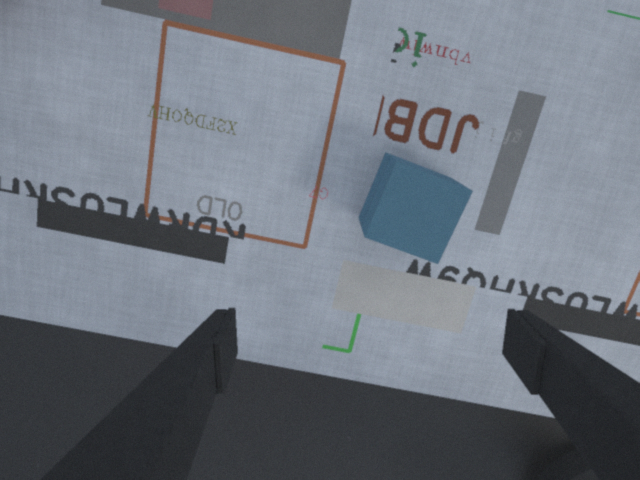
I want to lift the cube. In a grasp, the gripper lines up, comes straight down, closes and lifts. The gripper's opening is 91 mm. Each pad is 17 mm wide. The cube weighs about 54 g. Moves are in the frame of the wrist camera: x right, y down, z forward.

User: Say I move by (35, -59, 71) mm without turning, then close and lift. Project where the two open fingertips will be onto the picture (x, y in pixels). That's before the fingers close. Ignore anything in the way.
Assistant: (333, 183) and (518, 183)

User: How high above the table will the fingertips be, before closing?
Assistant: 27 mm

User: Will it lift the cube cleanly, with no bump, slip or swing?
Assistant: Yes

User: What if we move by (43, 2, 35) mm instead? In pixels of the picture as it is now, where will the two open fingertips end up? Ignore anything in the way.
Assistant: (355, 318) and (573, 318)

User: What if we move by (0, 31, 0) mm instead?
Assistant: (237, 422) and (504, 423)

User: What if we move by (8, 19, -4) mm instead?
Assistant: (260, 390) and (533, 391)

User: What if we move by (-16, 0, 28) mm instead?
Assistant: (208, 317) and (435, 317)
